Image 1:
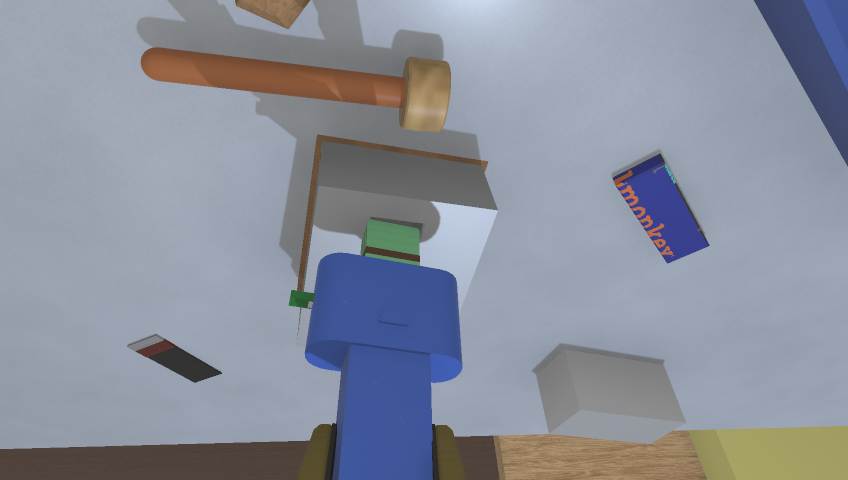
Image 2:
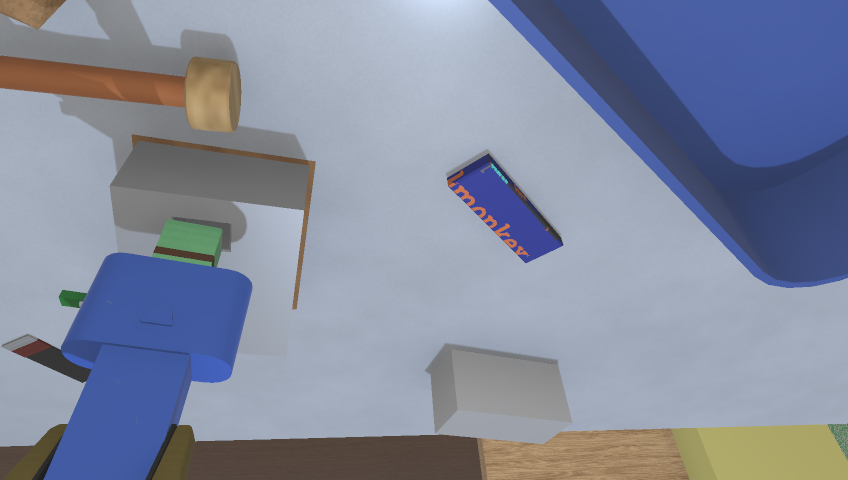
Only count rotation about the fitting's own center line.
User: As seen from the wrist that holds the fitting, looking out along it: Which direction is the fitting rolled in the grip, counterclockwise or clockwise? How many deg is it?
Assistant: clockwise, 12 deg
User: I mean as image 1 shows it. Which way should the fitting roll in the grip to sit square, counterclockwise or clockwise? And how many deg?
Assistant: counterclockwise, 12 deg
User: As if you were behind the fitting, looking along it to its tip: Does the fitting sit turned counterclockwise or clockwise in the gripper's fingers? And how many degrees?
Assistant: clockwise, 12 deg
